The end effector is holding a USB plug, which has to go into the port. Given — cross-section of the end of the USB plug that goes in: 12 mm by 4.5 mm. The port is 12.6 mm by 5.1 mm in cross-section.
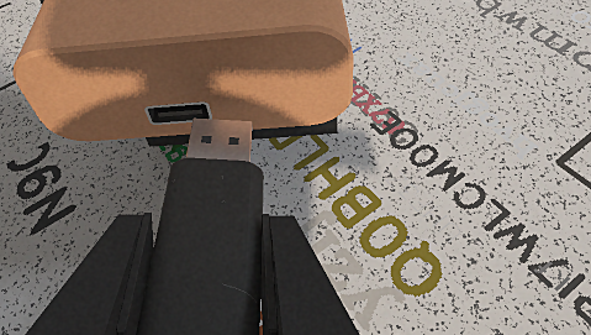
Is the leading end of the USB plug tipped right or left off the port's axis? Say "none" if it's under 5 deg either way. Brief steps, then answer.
Leading end at (222,126)
30 mm back along its center line: (206,266)
If it were straight, that would be at (215,276)
The difference has a component of 10.1 px left
At about 6.29 px/mm, that's 10.1 / 6.29 = 1.6 mm
Its back end leans asin(1.6 / 30) = 3° that way, so its leading end points right
So: none

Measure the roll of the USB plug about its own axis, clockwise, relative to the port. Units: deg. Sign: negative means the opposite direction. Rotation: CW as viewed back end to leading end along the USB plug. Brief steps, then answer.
Across its leading end, its midline runs from (193,125) to (252,128)
Matched to the port, that would run from (193,128) to (251,125)
So it's rolled about 9° clockwise
So: 9

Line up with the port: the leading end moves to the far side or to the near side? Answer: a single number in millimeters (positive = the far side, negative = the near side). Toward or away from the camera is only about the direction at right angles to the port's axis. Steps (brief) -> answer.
Leading end at (222,126), port at (178,113)
Gap along the axis ≈ 5.0 mm
Pushed straight in, it lands at (223,107)
Its miss has a component of 9.7 px to the near side
Scale that way ≈ 3.0 px/mm
Offset = 9.7 / 3.0 = 3.2 mm
So: 3.2

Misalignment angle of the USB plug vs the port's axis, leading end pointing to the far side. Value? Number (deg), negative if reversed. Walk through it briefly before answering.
If it were straight, the USB plug would be seen about 53° from end-on
It's seen about 47° from end-on
Its back end leans 53 - 47 = 6° to the near side, so its leading end points to the far side
So: 6

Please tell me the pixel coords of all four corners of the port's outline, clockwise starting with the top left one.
(146,108), (205,103), (210,118), (153,123)

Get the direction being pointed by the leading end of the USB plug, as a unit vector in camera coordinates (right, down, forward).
[0.05, -0.60, 0.80]

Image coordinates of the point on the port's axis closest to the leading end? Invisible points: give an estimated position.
(176,132)
